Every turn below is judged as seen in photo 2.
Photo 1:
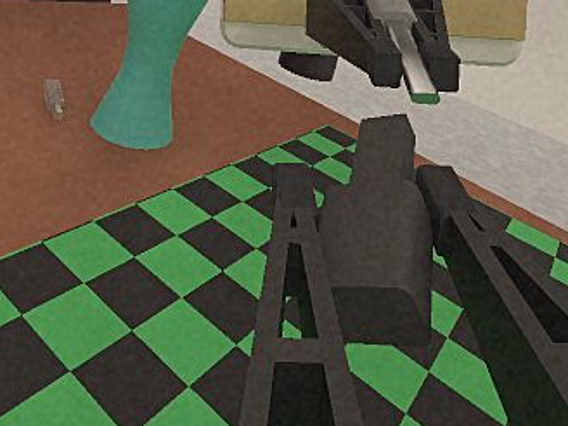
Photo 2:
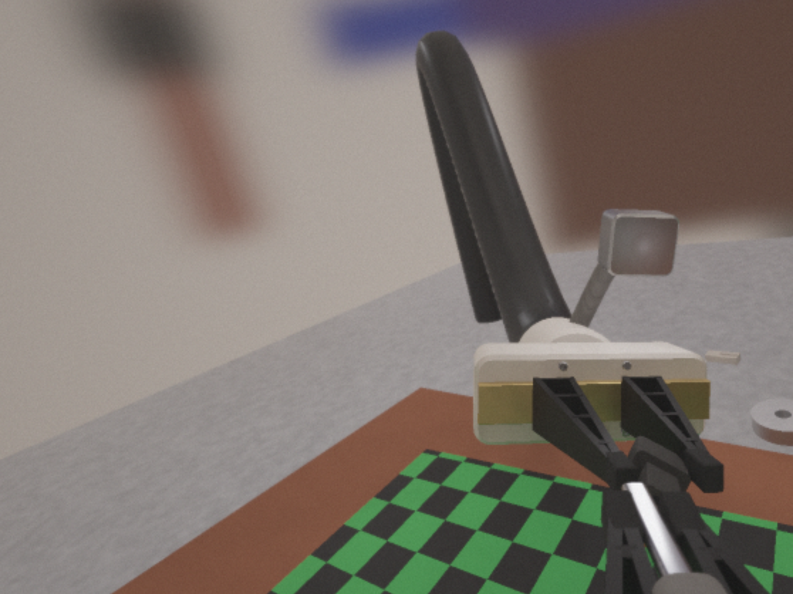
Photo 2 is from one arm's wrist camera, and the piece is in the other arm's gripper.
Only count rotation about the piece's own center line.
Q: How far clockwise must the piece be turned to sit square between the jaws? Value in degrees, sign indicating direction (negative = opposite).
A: -26
